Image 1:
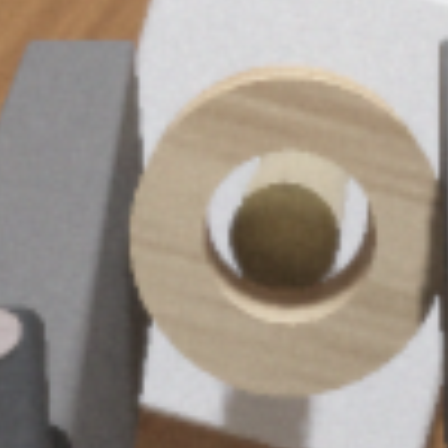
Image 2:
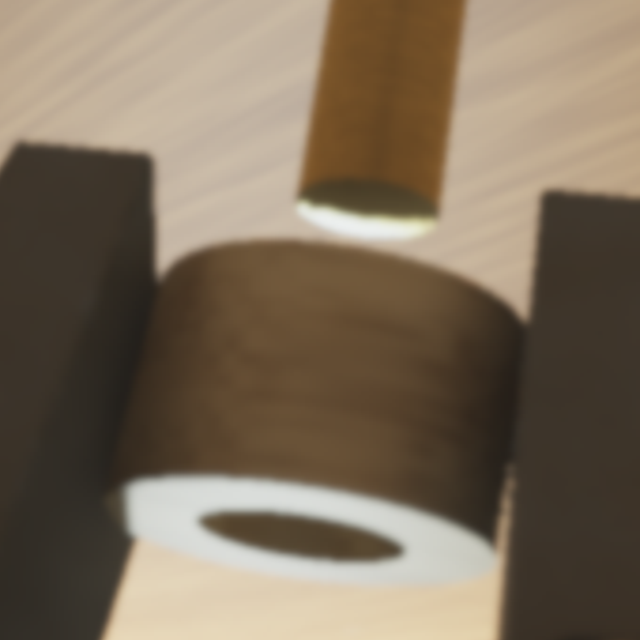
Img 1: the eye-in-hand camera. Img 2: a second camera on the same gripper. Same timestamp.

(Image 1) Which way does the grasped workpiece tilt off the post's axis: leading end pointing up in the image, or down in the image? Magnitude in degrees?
0 degrees

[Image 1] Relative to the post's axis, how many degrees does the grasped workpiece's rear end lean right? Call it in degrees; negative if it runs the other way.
3

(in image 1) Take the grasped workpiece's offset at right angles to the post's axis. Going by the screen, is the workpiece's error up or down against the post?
The error is up on the screen.

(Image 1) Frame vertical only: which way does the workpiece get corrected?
Toward the bottom

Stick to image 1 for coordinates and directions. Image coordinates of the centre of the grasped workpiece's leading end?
(287, 210)

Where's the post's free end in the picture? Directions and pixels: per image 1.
(284, 238)

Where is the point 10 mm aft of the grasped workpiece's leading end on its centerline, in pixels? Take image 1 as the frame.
(288, 230)

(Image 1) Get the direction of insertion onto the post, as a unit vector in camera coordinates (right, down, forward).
[0.07, -0.01, 1.00]

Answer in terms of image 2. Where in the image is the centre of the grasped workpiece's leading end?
(349, 308)

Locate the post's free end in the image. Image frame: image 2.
(368, 207)

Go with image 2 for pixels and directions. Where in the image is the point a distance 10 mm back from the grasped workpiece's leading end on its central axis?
(313, 483)

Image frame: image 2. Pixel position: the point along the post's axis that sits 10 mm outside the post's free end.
(342, 377)

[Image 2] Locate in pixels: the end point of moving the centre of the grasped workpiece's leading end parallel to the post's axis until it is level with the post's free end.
(361, 225)

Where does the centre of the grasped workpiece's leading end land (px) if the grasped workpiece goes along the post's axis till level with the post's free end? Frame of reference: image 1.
(290, 200)
